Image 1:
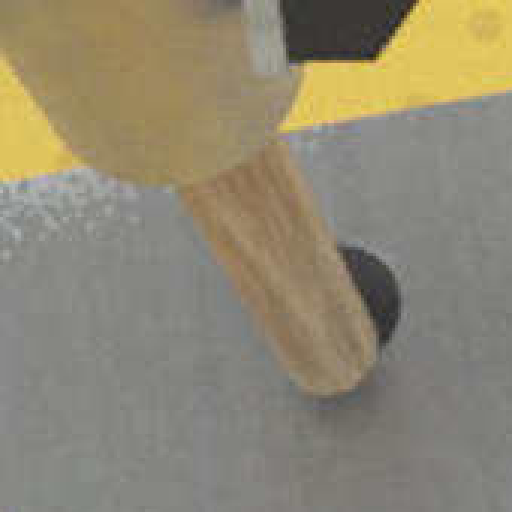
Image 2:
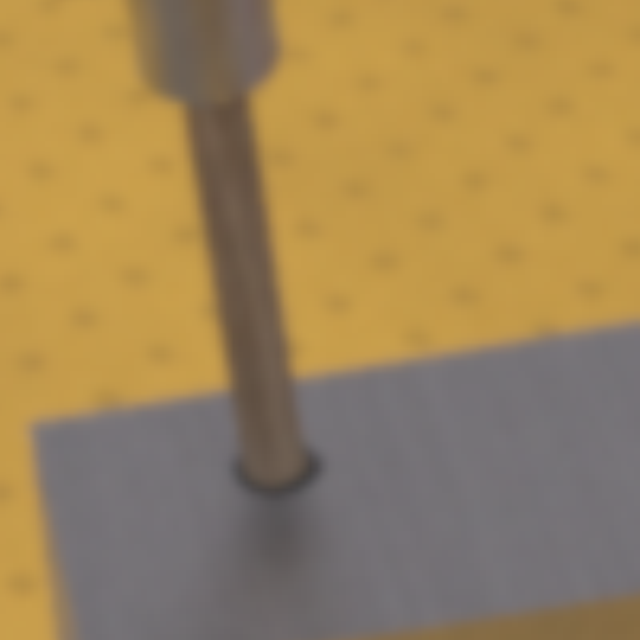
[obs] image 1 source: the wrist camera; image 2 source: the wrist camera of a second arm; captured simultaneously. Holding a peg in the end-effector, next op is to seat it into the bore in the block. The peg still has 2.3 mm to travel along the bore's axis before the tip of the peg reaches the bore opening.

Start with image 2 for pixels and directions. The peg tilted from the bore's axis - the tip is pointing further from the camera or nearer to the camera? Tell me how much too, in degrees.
0°

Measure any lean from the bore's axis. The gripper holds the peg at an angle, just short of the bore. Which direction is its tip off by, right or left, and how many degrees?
Right, 4 degrees

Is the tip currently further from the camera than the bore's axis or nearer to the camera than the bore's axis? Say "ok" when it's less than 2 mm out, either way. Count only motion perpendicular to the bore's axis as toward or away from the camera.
Nearer

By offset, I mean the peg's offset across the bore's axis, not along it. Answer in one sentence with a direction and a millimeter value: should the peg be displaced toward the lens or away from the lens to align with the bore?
It should be displaced 3.3 mm away from the lens.
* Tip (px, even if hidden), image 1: (331,350)
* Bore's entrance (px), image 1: (337,303)
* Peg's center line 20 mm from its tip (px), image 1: (265,229)
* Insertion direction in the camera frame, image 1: [-0.05, 0.42, 0.90]
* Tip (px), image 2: (275,470)
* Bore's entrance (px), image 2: (276,465)
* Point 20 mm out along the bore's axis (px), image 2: (263,273)
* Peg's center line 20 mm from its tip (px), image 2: (244,277)
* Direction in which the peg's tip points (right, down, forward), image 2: [0.24, 0.76, 0.60]
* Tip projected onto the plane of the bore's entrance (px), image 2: (277,491)
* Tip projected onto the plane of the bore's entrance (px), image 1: (334,362)

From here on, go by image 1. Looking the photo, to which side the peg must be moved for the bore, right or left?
Right

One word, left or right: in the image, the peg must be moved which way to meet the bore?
right
